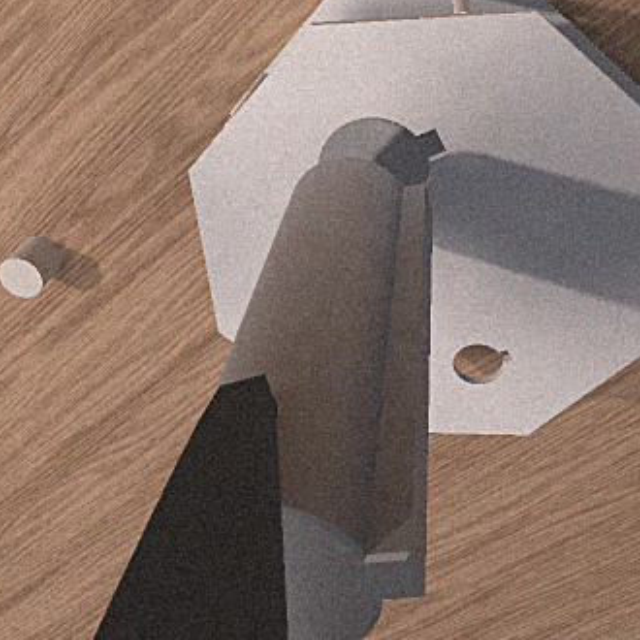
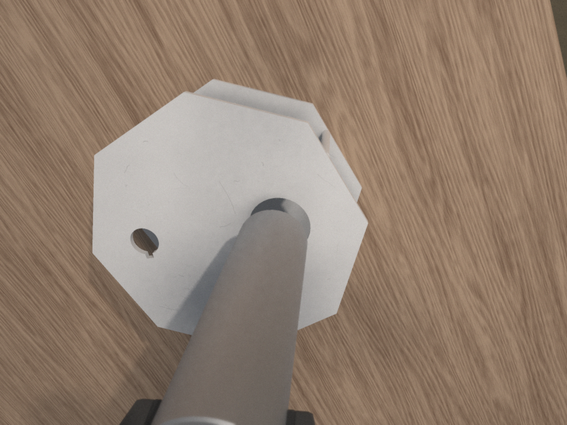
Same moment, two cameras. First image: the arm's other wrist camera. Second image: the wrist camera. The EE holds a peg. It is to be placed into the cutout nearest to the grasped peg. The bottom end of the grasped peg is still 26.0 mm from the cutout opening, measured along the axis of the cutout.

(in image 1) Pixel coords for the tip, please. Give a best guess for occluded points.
[350, 211]
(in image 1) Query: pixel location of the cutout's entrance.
[373, 169]
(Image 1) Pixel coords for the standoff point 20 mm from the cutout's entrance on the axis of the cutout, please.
[368, 198]
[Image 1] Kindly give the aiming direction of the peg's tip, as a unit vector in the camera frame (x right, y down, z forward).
[0.13, -0.42, 0.90]
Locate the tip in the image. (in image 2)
[273, 240]
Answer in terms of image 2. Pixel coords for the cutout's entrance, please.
[279, 226]
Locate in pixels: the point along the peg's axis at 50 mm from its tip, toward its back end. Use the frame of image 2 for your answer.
[256, 300]
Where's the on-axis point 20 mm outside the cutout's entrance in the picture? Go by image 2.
[274, 243]
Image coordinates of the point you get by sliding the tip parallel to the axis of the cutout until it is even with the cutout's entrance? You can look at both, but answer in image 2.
[279, 218]
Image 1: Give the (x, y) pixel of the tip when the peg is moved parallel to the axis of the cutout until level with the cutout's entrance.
[359, 173]
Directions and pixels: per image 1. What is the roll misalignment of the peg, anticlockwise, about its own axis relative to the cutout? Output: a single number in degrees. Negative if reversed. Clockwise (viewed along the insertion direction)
-12
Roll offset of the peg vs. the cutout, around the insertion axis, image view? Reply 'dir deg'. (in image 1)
cw 12
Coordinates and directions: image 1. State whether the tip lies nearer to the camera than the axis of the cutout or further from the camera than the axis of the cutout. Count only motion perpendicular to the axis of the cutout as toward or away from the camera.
Further
